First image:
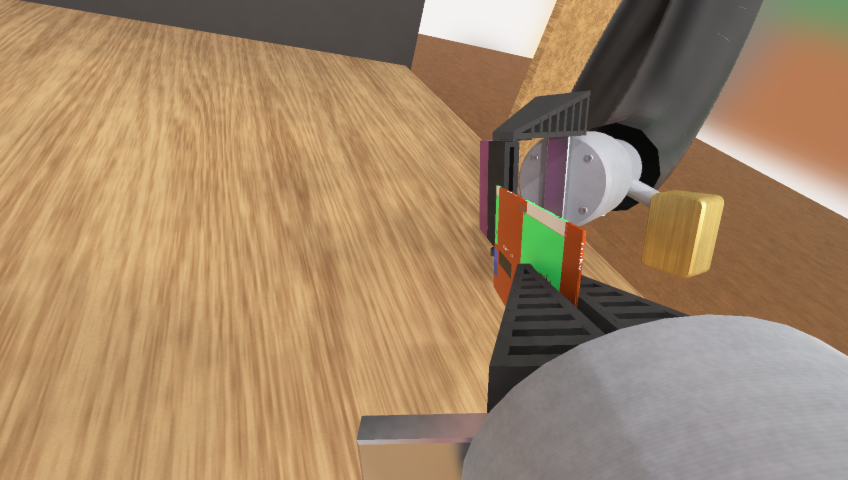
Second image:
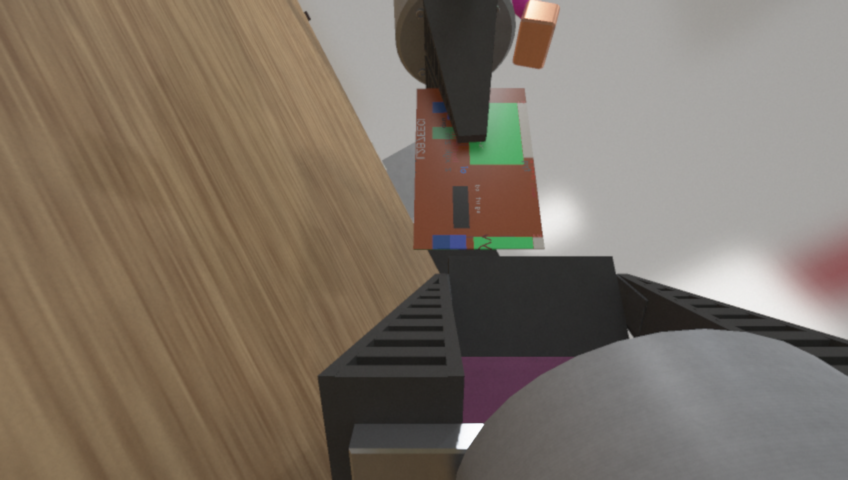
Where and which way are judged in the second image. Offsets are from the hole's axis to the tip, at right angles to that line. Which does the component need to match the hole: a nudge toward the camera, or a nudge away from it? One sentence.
It needs a nudge toward the camera.
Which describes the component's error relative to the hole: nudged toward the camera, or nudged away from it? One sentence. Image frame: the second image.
It's nudged away from the camera.
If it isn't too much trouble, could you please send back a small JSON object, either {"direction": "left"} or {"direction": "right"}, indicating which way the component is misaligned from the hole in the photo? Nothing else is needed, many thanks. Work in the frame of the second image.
{"direction": "left"}
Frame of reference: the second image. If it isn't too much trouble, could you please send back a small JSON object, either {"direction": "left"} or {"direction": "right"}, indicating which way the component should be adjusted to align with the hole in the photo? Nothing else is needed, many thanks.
{"direction": "right"}
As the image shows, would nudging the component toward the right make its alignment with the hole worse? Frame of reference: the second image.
No
